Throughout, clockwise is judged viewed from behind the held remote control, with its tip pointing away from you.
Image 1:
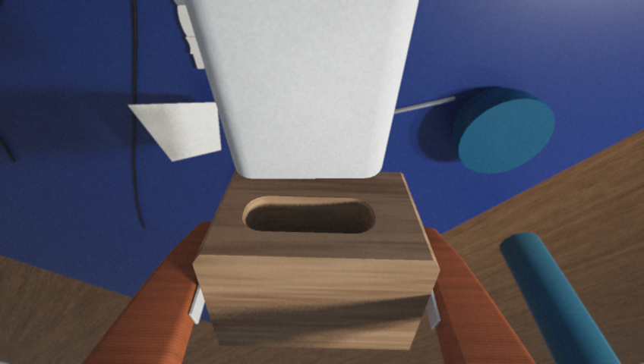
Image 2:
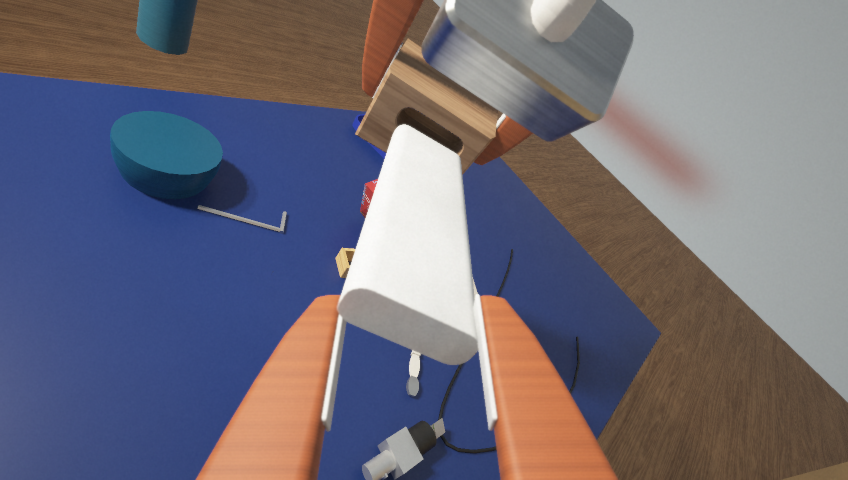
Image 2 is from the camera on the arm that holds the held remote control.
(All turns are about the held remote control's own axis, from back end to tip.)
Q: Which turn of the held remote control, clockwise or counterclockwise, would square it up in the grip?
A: Counterclockwise
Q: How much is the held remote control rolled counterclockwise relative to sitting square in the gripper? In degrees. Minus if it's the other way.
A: -29
